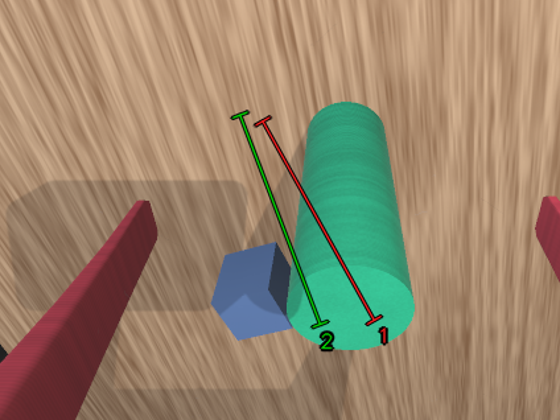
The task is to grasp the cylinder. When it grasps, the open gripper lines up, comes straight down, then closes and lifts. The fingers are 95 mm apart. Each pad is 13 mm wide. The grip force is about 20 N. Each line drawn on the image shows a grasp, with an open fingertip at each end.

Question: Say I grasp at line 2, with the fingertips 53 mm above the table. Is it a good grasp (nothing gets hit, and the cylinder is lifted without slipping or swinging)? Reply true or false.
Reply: false
